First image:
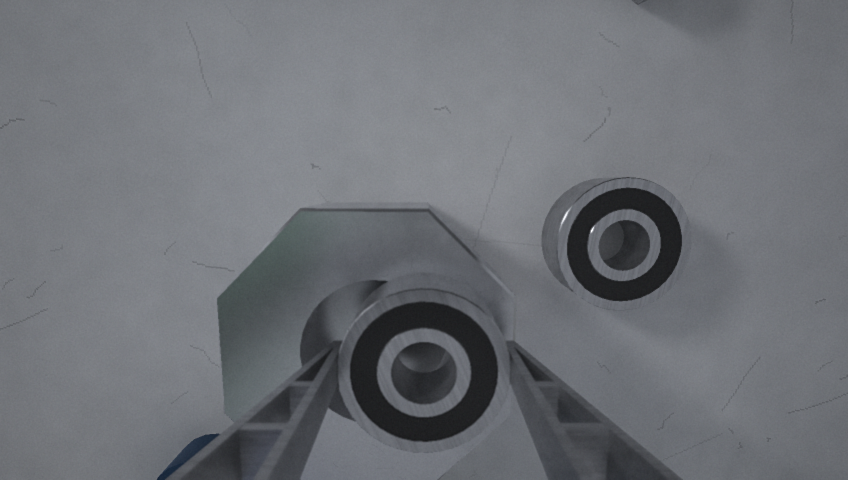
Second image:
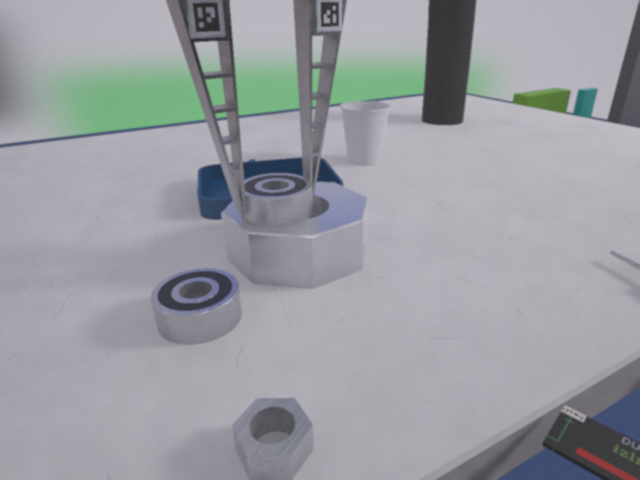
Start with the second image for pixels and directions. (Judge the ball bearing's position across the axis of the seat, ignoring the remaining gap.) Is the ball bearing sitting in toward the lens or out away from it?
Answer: in

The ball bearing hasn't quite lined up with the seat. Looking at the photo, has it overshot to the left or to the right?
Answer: It has overshot to the left.

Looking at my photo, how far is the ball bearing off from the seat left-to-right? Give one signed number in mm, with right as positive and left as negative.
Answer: -11.2 mm
